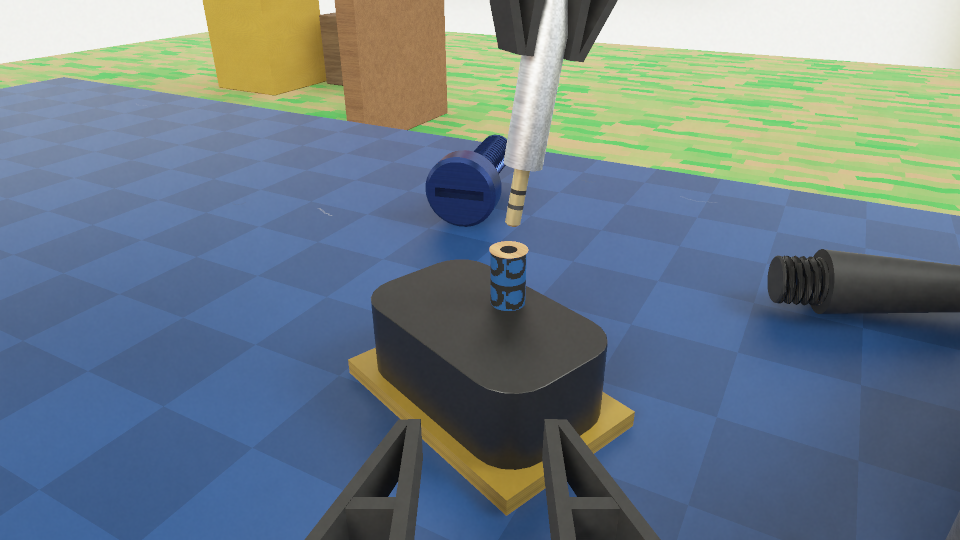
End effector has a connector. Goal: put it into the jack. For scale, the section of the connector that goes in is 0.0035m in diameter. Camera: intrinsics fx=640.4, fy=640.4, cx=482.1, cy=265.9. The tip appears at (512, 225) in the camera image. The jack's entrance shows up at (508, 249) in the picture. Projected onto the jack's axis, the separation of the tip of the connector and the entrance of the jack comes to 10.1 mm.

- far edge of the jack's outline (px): (508, 245)
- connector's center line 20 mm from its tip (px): (527, 138)
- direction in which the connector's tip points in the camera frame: [-0.15, 0.91, 0.39]
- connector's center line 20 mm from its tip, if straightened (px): (513, 139)
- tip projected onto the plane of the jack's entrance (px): (511, 264)
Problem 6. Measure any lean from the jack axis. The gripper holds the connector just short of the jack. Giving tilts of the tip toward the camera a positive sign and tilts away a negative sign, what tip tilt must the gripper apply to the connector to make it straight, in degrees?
-5°
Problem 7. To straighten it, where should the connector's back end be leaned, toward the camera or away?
It should be leaned toward the camera.
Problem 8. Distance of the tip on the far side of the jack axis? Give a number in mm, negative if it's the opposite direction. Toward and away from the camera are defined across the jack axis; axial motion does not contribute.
-8
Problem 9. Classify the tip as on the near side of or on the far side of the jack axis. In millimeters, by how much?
8 mm to the near side
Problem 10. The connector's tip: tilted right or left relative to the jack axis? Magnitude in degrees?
9° left
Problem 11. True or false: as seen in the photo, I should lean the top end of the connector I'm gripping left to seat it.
True
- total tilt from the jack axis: 10°
